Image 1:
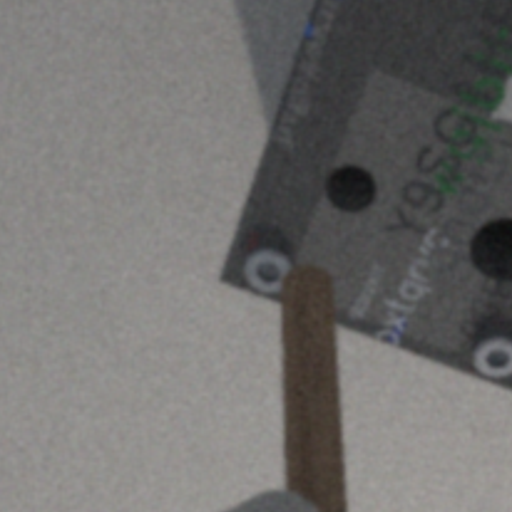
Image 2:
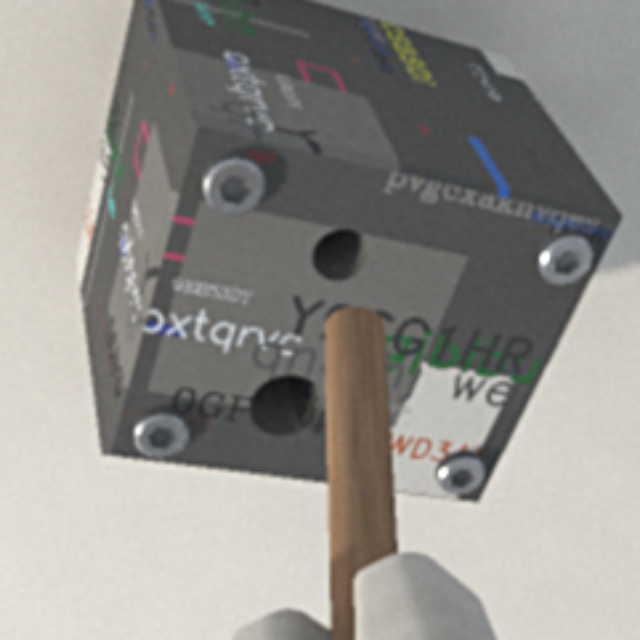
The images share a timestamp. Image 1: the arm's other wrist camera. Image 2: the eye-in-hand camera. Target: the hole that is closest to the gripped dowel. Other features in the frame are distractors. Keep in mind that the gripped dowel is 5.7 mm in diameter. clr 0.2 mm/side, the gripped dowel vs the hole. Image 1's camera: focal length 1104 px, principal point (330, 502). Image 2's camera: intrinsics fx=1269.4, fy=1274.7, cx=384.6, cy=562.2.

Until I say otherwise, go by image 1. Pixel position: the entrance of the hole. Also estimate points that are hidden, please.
(350, 189)
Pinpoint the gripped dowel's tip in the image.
(306, 284)
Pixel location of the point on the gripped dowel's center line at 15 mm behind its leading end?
(311, 388)
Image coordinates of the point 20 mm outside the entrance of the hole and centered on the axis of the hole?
(331, 277)
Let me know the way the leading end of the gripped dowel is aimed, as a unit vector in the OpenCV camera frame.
[-0.04, -0.80, 0.60]
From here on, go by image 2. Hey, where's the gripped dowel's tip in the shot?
(354, 329)
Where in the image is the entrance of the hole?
(340, 255)
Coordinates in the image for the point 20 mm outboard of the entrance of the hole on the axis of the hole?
(385, 365)
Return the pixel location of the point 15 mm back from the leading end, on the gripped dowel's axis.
(359, 449)
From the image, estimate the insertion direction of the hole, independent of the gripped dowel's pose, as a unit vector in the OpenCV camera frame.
[-0.23, -0.68, 0.69]
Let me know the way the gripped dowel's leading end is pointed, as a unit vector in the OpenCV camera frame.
[-0.04, -0.80, 0.60]
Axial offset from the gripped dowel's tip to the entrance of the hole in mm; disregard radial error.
18 mm
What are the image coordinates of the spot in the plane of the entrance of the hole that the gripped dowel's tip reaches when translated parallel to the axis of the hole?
(317, 233)
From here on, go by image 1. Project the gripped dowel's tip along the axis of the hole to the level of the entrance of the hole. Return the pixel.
(326, 206)
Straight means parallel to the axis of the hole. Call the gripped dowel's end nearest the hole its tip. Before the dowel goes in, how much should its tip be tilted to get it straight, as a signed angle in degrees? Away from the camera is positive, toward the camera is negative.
+9°
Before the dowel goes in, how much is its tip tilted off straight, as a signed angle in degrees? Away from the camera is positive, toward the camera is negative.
-9°
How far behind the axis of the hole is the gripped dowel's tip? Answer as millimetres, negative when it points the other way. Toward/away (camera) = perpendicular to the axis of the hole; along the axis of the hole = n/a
3
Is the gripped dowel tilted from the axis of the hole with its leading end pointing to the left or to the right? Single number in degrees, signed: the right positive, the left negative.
-11
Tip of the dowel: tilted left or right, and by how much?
Left by 11°
